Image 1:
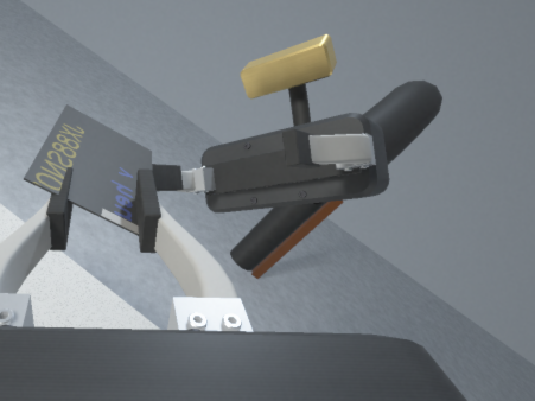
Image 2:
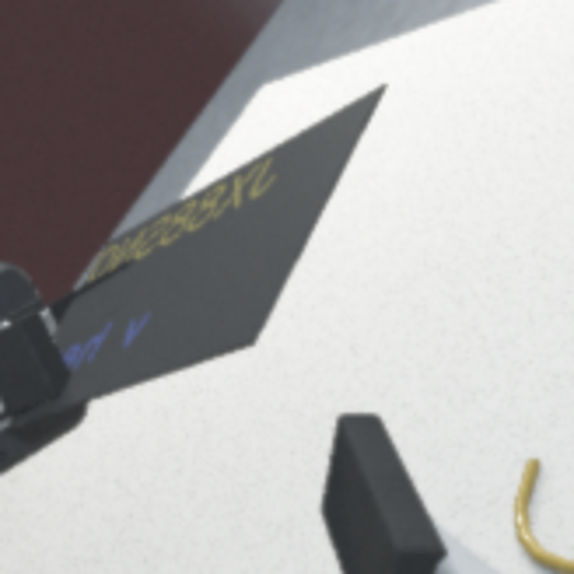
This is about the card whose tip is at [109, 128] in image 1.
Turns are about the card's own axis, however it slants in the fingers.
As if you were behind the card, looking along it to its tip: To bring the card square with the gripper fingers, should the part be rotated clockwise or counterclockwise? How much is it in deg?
Counterclockwise, 27 degrees

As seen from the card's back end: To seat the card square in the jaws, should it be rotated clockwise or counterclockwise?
Counterclockwise

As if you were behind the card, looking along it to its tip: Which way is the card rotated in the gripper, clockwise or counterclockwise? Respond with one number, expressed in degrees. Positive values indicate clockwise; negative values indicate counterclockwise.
+27
